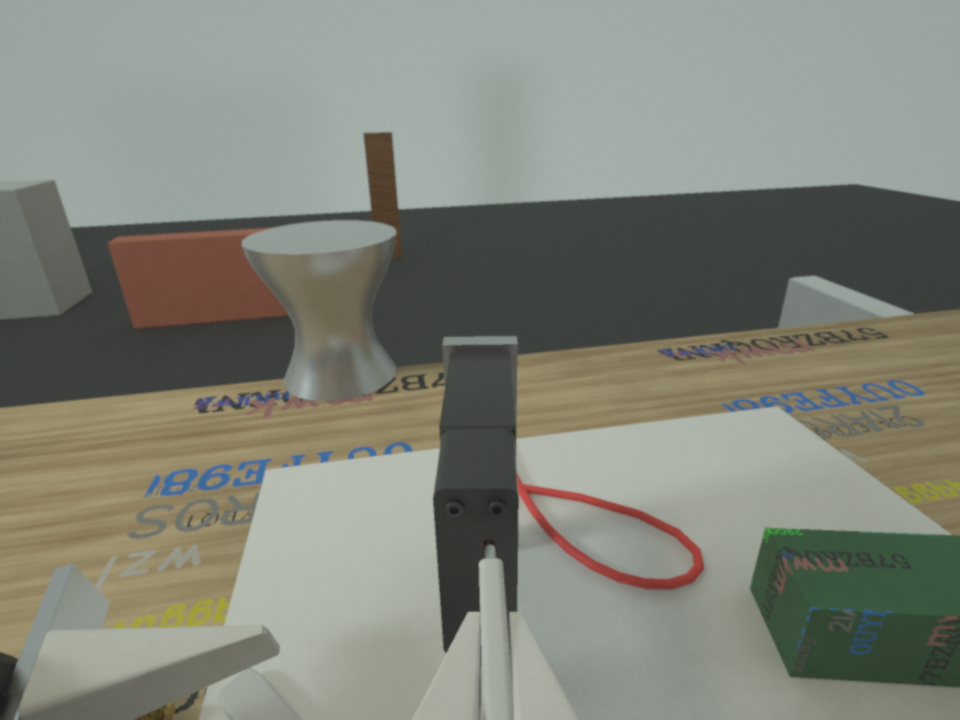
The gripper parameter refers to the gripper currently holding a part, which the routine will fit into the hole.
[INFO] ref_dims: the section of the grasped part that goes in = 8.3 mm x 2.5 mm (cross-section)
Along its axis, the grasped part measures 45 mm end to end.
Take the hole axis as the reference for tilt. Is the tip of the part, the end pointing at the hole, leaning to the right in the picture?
No
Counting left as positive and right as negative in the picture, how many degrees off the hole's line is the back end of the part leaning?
-2.0°
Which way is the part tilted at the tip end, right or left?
Left
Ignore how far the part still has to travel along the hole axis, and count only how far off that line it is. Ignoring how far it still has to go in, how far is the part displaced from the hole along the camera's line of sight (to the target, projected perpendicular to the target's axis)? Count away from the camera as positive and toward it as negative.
-7.4 mm
